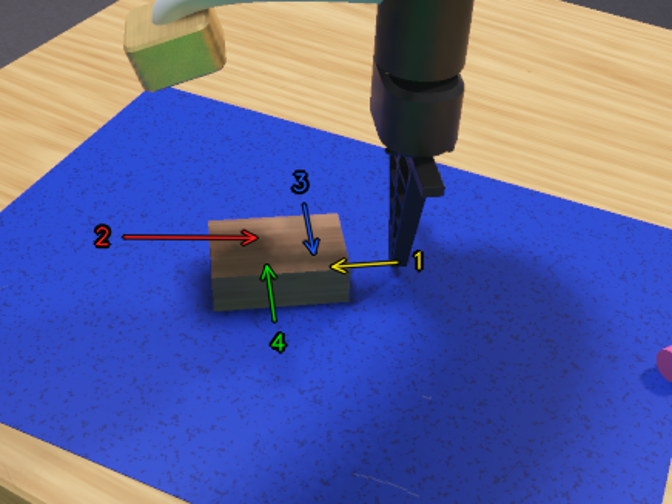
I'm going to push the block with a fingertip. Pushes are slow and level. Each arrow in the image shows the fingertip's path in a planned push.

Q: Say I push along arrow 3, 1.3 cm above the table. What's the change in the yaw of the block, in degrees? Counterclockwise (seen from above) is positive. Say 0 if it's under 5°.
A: -28
